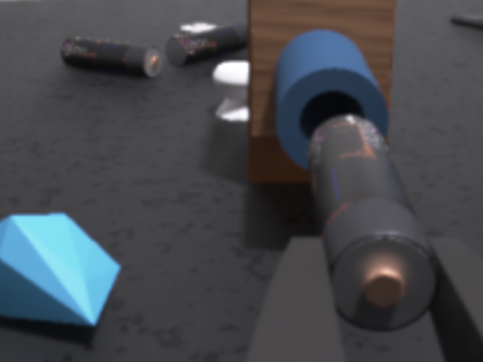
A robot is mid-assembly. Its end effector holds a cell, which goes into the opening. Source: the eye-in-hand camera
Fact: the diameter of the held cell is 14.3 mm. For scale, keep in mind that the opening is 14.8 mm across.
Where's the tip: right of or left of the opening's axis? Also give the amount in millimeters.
Right, 1.1 mm
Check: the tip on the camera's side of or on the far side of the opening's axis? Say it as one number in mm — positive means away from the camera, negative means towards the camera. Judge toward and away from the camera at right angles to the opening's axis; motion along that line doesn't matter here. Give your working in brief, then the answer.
Tip at (346, 152), opening at (332, 122)
Gap along the axis ≈ 29.7 mm
Pushed straight in, it lands at (333, 107)
Its miss has a component of 14.1 px towards the camera
Scale that way ≈ 4.29 px/mm
Offset = 14.1 / 4.29 = 3.3 mm
=> -3.3
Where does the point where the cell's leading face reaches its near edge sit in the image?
(336, 116)
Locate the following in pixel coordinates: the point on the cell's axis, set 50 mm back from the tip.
(383, 284)
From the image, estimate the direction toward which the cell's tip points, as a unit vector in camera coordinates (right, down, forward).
[0.04, -0.34, 0.94]
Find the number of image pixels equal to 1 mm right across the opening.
4.5
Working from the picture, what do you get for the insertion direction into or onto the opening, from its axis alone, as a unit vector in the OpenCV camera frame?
[0.04, -0.34, 0.94]
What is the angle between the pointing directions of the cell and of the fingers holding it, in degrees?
0°
